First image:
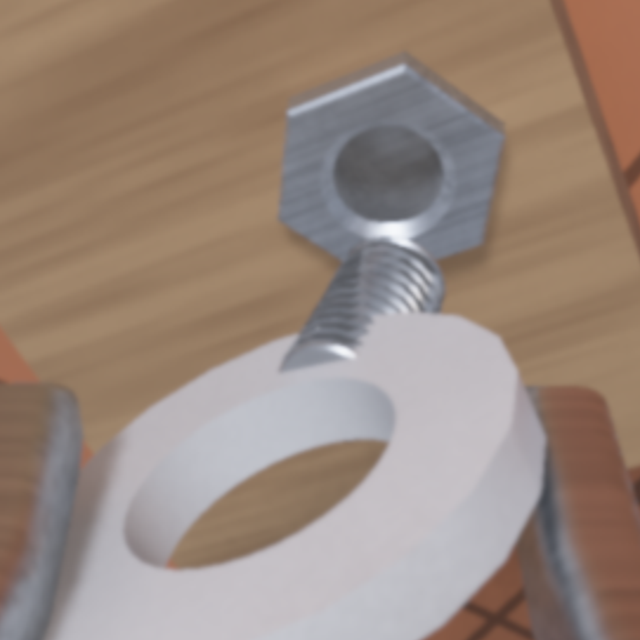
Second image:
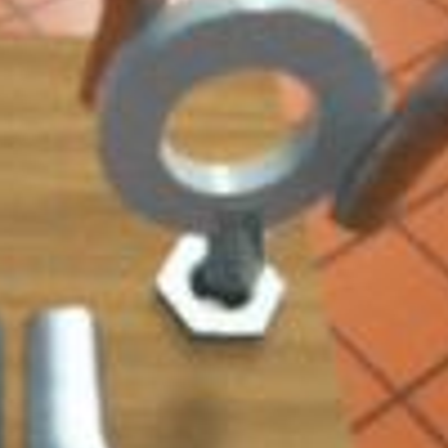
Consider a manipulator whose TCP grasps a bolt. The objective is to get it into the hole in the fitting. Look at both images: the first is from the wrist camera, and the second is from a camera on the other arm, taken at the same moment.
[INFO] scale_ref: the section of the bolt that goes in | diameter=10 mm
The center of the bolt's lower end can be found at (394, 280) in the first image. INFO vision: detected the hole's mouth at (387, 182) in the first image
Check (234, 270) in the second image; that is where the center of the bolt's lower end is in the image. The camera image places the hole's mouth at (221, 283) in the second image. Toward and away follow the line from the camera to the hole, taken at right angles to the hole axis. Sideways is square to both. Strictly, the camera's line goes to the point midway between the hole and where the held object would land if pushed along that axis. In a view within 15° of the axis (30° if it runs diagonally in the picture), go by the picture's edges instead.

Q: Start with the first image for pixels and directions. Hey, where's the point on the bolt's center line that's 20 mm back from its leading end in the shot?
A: (323, 410)

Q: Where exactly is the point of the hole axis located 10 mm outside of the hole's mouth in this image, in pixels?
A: (384, 238)

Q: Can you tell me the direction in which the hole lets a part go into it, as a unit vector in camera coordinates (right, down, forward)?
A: [0.08, -0.65, 0.76]

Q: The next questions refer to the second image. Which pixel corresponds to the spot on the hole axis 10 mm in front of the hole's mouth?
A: (236, 248)

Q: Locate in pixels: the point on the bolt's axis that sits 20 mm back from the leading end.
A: (235, 179)

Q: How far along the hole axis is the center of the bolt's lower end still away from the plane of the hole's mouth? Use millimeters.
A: 10.1 mm

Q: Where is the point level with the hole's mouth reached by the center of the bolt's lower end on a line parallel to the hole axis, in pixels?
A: (219, 304)

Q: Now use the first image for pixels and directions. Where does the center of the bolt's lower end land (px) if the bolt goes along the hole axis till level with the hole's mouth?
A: (397, 222)

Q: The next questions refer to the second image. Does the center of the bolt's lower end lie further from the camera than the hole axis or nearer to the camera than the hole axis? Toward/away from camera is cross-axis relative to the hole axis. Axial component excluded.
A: nearer

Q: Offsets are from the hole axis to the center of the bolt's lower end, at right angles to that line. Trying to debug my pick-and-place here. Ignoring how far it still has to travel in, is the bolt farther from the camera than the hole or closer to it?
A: Closer

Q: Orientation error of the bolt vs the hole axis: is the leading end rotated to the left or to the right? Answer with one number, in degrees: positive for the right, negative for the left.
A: 14.9

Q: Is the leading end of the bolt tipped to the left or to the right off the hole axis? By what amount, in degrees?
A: 14.9° right

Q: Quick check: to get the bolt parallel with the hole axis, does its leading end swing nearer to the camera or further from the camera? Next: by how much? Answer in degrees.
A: 0.5° further
